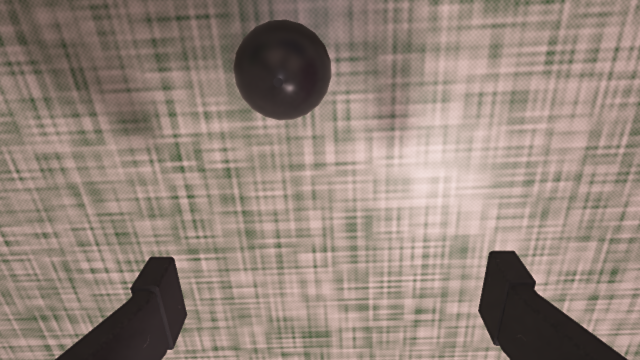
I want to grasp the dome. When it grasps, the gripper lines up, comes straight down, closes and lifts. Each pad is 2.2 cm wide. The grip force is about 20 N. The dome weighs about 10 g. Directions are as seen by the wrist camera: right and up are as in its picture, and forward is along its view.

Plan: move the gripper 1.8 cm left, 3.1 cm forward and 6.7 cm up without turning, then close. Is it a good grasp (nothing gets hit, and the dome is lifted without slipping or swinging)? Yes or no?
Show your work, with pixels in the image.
Open fingertips: (164, 97) and (406, 91)
Their height above the table: 1.4 cm
Way in: clear.
The fingers overlap it by 0.7 cm from their tips.
They meet a corner or a slope.
That's too steep for friction to hold.
Answer: No
